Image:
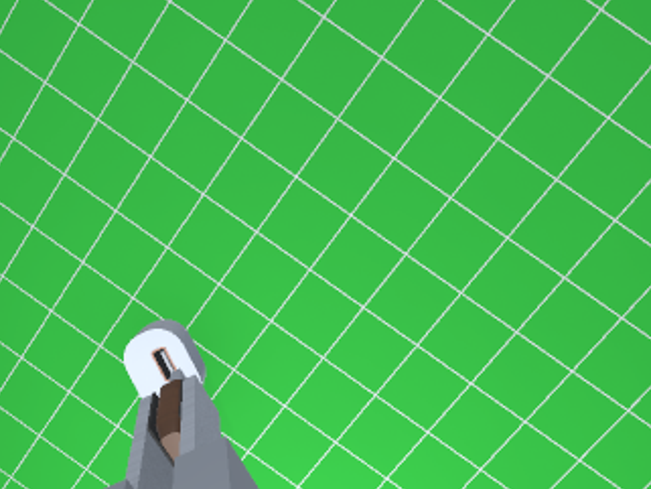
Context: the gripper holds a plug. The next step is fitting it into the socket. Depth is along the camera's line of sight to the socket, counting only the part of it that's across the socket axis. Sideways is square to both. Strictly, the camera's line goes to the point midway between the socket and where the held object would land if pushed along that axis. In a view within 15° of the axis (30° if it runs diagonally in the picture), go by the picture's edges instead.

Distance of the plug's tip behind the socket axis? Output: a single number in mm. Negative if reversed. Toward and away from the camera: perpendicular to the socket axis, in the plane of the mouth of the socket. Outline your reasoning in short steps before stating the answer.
Tip at (182, 382), socket at (165, 364)
Gap along the axis ≈ 6.3 mm
Pushed straight in, it lands at (184, 376)
Its miss has a component of 1.9 px away from the viewer
Scale that way ≈ 2.37 px/mm
Offset = 1.9 / 2.37 = 0.8 mm
Answer: +0.8

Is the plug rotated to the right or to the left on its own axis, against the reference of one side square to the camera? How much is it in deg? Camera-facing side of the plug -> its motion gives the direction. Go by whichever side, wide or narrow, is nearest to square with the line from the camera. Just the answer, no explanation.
Left, 31°

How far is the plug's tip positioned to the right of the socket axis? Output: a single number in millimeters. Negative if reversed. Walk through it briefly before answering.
Tip at (182, 382), socket at (165, 364)
Gap along the axis ≈ 6.3 mm
Pushed straight in, it lands at (184, 376)
Its miss has a component of 23.2 px to the right
Scale that way ≈ 2.5 px/mm
Offset = 23.2 / 2.5 = 9.3 mm
Answer: +9.3

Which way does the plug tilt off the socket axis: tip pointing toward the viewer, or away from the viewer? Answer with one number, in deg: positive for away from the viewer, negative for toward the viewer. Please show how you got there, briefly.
Tip at (182, 382)
30 mm back along its center line: (179, 433)
If it were straight, that would be at (168, 414)
The difference has a component of 13.0 px away from the viewer
At about 2.87 px/mm, that's 13.0 / 2.87 = 4.5 mm
Its tail end leans asin(4.5 / 30) = 9° that way, so its tip points toward the viewer
Answer: -9

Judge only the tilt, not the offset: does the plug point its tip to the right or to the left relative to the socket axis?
Left

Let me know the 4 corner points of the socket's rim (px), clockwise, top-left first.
(152, 353), (163, 348), (177, 375), (166, 380)

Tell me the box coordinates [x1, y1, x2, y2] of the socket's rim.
[152, 348, 177, 380]

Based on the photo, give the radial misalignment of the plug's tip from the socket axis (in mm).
9.3 mm
